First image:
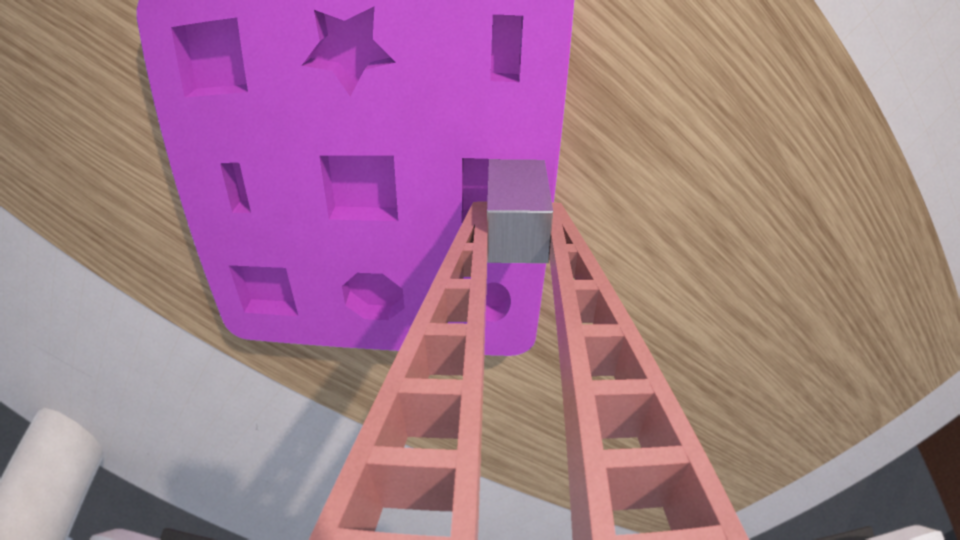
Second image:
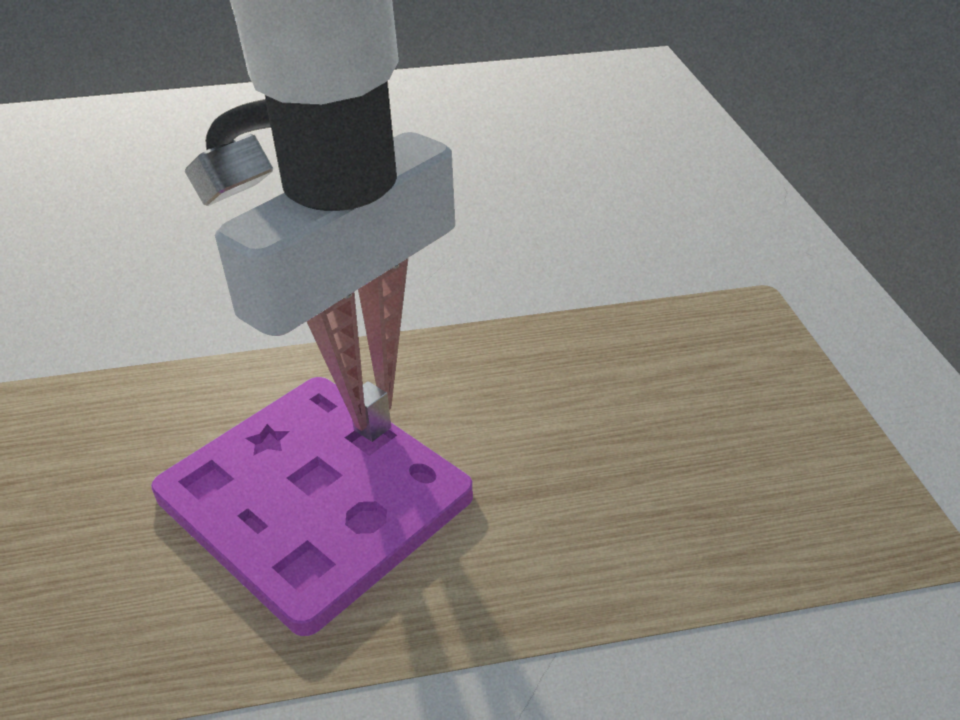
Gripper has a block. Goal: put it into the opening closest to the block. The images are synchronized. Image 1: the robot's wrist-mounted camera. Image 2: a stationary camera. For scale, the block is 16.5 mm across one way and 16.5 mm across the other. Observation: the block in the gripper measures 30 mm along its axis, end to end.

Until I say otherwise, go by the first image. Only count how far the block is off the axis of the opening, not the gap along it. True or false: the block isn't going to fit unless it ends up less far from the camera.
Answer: False
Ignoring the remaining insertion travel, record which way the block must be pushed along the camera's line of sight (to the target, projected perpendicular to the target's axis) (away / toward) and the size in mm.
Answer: Away, 3.4 mm
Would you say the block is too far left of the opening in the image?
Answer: No
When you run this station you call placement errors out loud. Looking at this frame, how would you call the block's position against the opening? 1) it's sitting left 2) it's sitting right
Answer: 2
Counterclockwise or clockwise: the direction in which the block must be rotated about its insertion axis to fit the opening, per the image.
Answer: clockwise
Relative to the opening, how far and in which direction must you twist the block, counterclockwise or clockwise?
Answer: Twist it 2° clockwise.
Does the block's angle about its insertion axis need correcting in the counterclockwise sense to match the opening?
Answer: No.
